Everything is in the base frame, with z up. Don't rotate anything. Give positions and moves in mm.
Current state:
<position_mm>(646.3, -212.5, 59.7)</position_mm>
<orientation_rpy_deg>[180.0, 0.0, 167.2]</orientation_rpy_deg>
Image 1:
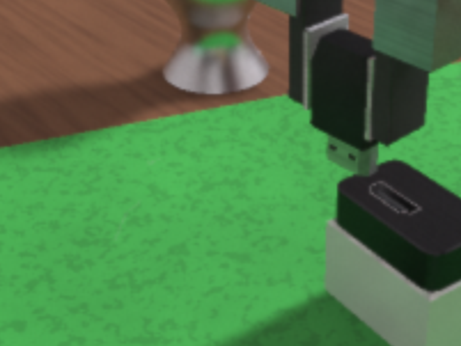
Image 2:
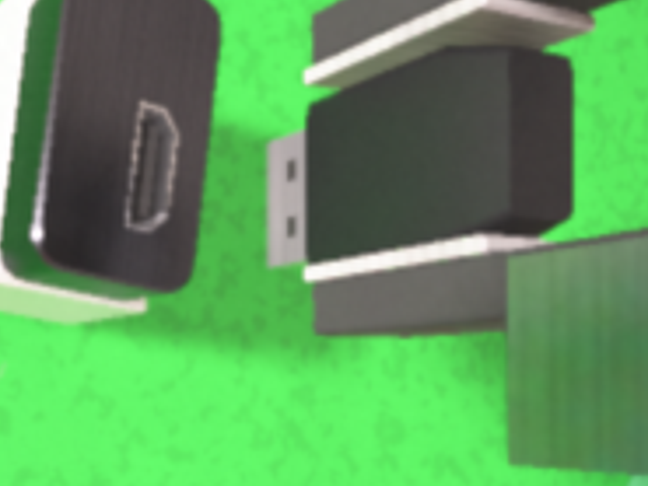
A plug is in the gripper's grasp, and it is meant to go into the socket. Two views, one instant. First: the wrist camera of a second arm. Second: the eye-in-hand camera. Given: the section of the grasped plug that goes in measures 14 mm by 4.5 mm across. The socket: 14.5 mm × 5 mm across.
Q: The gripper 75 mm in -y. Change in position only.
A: (0.0, -75.0, 0.0)
